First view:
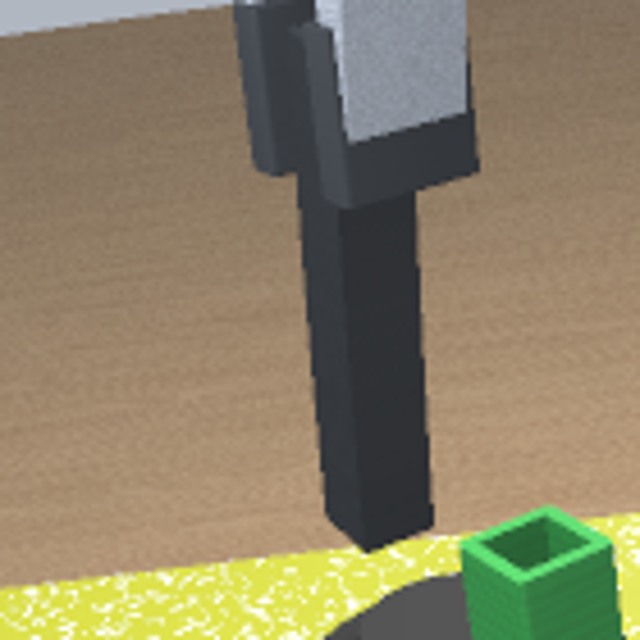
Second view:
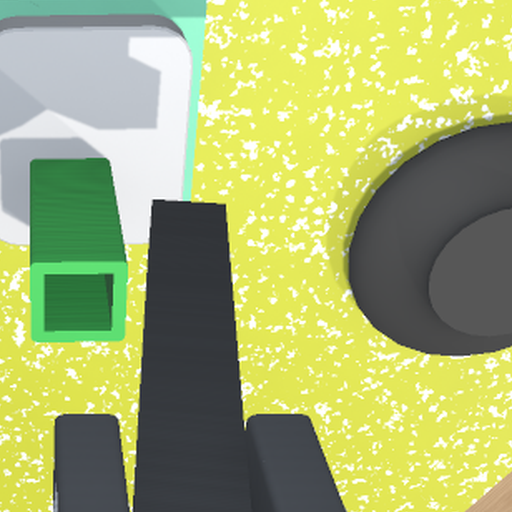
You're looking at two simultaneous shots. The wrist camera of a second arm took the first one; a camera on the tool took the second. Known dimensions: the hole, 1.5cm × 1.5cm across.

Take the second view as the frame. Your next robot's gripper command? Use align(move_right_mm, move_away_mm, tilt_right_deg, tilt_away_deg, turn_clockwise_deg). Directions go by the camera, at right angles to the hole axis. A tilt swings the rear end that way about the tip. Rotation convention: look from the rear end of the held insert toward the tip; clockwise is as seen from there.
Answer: align(-25.0, 15.1, 8, 2, -1)
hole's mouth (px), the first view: (535, 542)
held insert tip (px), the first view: (380, 526)
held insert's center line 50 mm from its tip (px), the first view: (361, 283)
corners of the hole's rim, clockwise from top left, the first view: (477, 543), (545, 514), (593, 542), (524, 572)
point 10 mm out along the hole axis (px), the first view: (529, 493)
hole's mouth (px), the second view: (78, 303)
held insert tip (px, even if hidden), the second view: (185, 230)
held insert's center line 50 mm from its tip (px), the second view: (186, 382)
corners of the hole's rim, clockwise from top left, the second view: (44, 274), (113, 273), (111, 330), (44, 331)
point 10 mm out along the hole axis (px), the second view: (80, 329)
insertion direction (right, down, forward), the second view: [0.00, -0.52, 0.86]
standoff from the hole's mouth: 2.7 mm
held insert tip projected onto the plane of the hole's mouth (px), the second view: (183, 224)
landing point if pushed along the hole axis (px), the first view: (382, 539)
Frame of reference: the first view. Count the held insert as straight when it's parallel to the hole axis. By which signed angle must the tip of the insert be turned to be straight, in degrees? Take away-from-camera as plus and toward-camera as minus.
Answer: -7°
